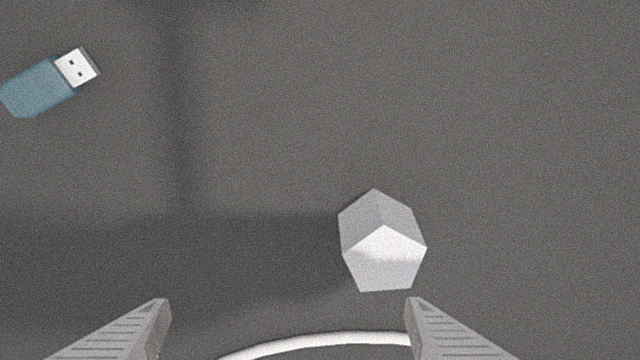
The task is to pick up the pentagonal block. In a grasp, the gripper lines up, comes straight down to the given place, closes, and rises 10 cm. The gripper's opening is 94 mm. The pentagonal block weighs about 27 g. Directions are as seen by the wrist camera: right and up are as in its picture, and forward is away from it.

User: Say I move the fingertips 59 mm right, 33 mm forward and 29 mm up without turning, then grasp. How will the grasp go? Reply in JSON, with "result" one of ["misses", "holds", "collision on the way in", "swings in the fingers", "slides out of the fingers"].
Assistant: {"result": "holds"}
